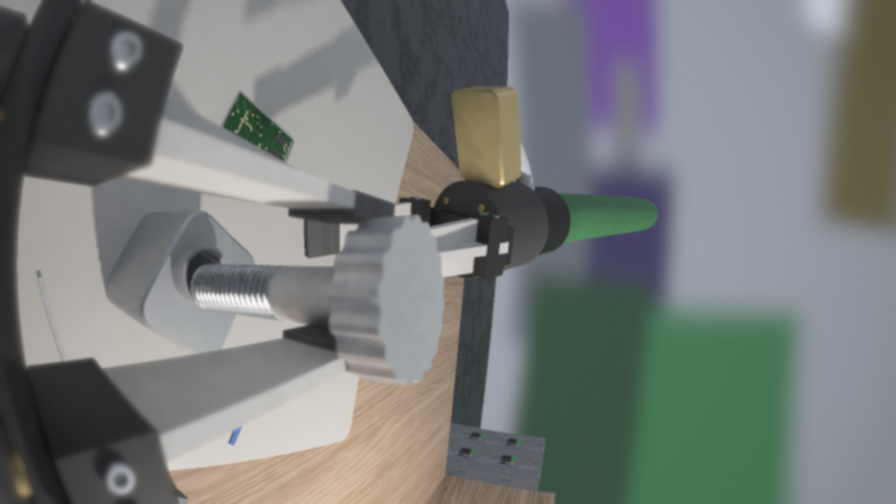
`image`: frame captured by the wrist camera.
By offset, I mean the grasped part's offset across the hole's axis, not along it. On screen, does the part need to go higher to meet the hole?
Yes
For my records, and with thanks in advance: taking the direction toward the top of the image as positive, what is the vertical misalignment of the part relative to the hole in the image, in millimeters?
-4.6 mm
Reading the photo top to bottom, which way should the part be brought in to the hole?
Toward the top
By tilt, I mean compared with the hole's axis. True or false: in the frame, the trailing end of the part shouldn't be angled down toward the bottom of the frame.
False
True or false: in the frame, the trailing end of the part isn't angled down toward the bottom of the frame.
True
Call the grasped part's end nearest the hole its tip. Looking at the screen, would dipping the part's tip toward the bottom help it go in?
No
